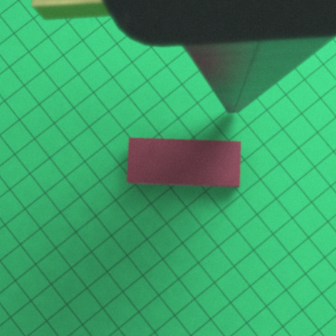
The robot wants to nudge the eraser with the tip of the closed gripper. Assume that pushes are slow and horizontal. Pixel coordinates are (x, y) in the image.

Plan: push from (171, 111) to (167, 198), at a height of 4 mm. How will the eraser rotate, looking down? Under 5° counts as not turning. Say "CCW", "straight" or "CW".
CCW
